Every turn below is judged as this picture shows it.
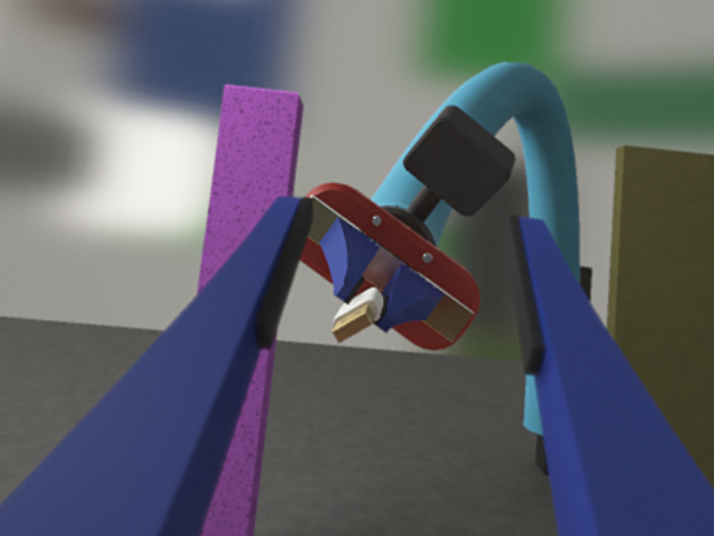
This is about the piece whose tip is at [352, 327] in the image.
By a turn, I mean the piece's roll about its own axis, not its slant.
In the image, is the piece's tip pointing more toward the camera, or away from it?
toward
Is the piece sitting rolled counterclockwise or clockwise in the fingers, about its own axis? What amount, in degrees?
24° clockwise
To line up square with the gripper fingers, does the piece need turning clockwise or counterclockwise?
counterclockwise
